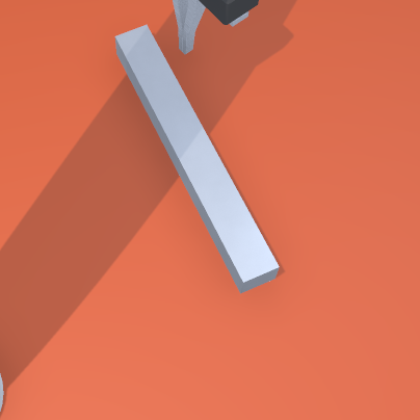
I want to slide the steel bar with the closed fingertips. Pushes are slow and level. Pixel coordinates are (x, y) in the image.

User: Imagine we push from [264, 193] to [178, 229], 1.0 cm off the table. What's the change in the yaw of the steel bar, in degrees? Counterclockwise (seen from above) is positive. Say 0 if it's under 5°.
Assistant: -24

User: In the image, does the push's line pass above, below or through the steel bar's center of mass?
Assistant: Below it

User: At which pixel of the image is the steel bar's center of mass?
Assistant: [190, 151]

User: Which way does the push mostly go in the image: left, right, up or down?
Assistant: left
